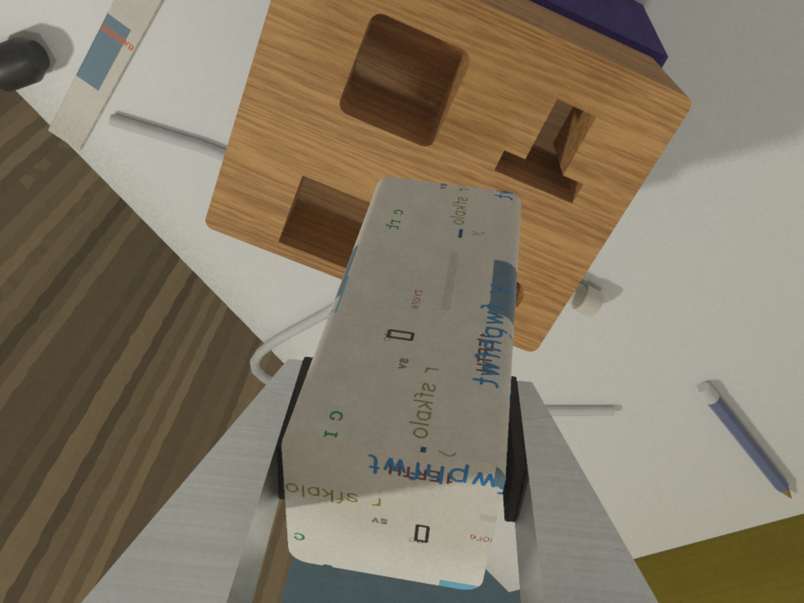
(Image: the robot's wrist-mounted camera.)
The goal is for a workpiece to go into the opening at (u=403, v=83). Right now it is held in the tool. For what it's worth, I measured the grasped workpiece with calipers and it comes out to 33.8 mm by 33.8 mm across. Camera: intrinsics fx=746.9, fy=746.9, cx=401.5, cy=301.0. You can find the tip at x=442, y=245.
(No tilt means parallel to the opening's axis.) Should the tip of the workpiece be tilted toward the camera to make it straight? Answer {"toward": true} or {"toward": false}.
{"toward": false}
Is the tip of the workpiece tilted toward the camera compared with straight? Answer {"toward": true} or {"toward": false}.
{"toward": true}
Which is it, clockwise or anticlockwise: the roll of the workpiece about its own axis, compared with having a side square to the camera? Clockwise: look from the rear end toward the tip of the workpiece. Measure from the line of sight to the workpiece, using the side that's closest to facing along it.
Anticlockwise
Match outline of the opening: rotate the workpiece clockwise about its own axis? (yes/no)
Yes
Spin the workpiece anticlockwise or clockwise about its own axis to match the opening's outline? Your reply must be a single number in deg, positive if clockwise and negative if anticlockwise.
18
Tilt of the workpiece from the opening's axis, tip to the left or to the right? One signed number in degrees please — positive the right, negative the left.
4
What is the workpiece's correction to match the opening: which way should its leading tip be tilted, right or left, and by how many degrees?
Left, 4 degrees
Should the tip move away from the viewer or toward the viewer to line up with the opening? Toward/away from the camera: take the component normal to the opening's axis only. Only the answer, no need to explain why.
Toward
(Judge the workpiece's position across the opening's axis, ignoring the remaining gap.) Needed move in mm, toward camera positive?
14.7 mm
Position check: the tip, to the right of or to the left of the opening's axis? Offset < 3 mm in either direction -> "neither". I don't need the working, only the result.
Right
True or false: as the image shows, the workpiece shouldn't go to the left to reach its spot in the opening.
False
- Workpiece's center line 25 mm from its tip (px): x=430, y=308
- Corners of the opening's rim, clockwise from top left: x=373, y=9, x=474, y=54, x=430, y=150, x=336, y=110
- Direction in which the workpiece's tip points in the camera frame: [0.15, -0.61, 0.78]
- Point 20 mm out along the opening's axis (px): x=399, y=100
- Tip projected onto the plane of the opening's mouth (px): x=447, y=132
